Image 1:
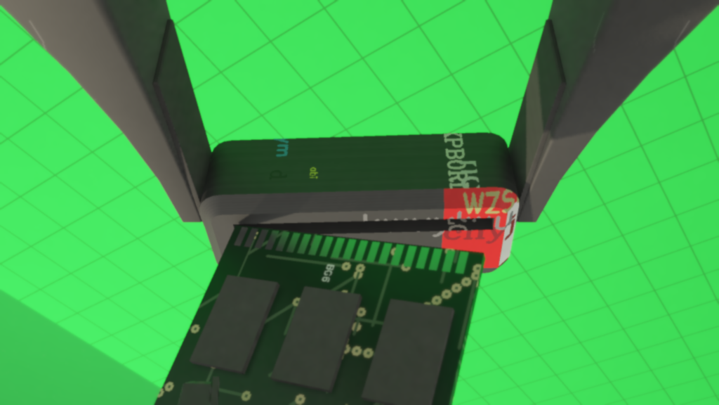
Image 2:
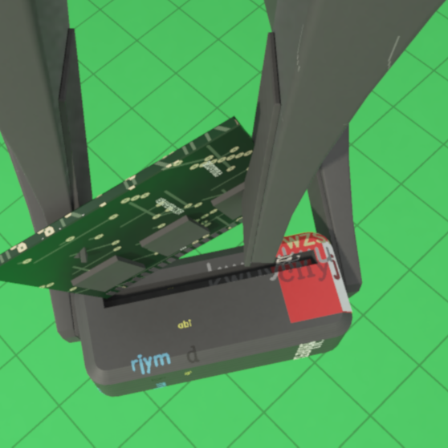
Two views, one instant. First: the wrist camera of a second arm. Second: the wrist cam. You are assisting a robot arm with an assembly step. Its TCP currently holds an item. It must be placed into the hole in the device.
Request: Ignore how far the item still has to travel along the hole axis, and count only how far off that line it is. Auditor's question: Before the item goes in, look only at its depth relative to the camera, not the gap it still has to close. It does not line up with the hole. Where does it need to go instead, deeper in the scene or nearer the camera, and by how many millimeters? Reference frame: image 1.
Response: Deeper in the scene, 5 mm

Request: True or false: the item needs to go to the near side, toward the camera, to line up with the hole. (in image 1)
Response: False

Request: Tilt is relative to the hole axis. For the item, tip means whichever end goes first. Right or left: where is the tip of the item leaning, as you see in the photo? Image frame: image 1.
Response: right

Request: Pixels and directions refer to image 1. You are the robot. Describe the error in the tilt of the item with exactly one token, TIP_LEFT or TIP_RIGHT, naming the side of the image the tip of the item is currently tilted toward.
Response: TIP_RIGHT

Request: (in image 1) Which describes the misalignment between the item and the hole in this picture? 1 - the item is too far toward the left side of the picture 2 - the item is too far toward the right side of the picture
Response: 1

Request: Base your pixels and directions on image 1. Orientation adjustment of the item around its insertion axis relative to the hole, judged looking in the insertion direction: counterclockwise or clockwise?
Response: clockwise

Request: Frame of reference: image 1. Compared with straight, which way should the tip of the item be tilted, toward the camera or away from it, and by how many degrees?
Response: Away from the camera, 10.9°

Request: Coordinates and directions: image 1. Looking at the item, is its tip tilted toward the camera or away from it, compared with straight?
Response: toward

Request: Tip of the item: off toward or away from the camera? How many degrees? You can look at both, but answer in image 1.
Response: Toward, 10.9°

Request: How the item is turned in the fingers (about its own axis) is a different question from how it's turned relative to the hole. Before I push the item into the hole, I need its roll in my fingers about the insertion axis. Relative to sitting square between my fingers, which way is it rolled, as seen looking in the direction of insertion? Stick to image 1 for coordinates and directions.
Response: Counterclockwise

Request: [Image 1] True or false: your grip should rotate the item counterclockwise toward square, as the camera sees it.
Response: False

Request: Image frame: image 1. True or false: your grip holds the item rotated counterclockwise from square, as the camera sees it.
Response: True
